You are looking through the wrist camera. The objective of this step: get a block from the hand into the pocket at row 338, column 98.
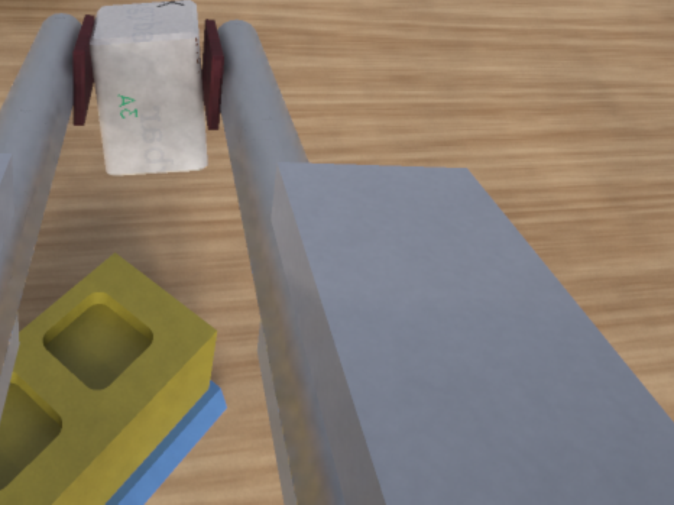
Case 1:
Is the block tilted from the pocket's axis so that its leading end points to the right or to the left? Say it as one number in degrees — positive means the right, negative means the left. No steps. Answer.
7
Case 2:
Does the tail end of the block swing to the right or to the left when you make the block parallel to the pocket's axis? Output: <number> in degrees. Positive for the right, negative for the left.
7
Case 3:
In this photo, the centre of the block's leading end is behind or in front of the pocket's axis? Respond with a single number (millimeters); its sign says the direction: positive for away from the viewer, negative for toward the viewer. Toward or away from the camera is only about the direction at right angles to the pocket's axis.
-12.2
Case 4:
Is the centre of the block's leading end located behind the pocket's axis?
no
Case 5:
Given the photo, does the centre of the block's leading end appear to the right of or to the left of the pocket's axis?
right
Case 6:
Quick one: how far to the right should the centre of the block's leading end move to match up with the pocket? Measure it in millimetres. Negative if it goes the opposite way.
-12.2
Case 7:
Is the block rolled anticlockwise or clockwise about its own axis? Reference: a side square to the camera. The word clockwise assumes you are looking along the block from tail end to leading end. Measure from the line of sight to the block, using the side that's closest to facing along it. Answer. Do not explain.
clockwise
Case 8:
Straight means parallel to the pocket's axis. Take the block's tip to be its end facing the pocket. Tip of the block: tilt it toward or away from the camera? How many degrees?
Away, 14°
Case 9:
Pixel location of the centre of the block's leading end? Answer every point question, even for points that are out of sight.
(157, 149)
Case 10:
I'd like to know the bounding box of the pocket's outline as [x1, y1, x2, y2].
[36, 286, 159, 396]
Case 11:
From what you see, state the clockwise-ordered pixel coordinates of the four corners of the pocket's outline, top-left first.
(36, 340), (98, 286), (159, 336), (97, 396)
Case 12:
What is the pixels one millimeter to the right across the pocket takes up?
3.9
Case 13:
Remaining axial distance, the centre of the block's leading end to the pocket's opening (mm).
78.7 mm
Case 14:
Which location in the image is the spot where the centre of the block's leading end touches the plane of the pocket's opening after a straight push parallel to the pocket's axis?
(146, 381)
